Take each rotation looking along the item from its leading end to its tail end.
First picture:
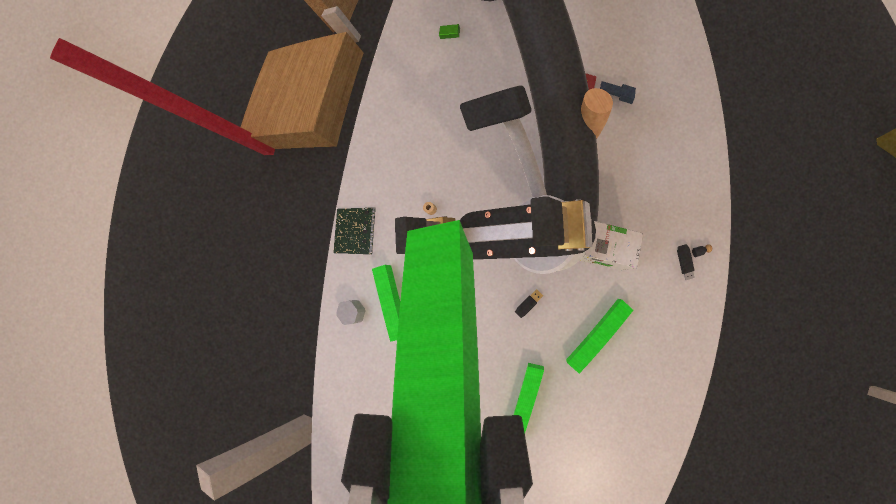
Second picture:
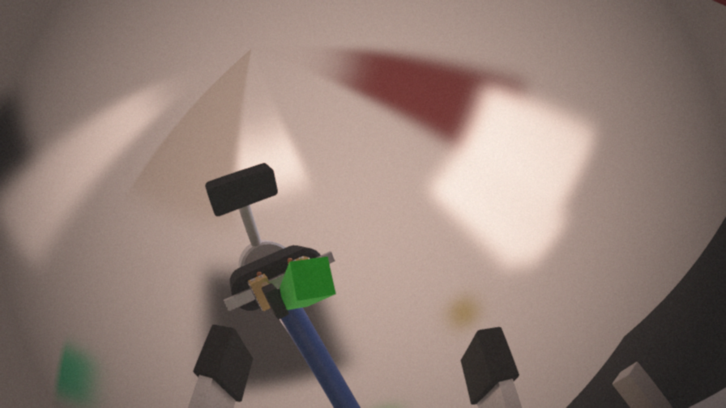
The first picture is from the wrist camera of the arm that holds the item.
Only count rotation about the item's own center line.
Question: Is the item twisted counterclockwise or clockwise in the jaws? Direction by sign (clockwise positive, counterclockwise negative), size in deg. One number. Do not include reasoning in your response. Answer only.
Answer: 17
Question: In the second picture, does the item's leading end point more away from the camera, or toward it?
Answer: toward
